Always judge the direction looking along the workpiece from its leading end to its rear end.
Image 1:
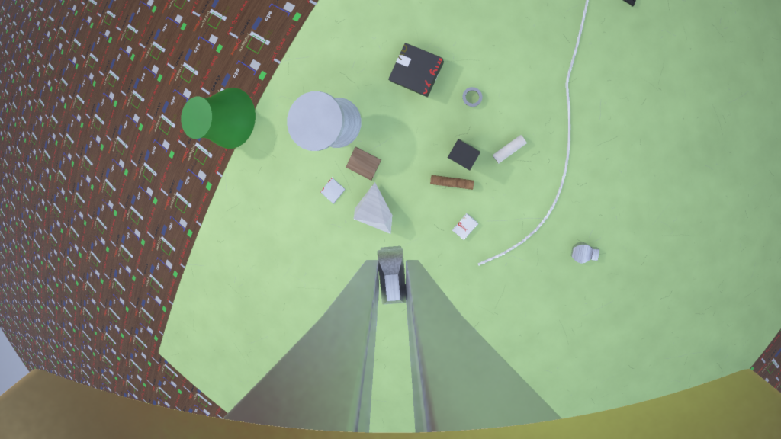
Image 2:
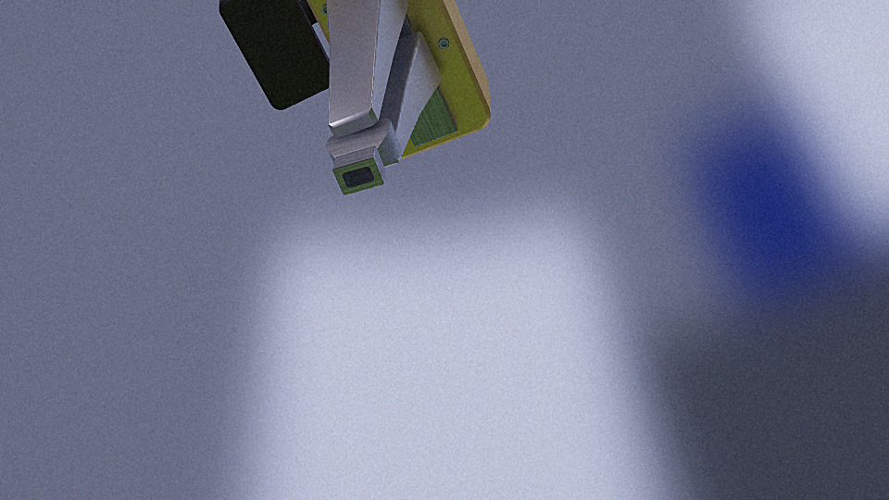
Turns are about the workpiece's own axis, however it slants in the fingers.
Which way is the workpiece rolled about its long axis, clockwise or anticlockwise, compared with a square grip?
clockwise
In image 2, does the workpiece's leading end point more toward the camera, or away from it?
toward
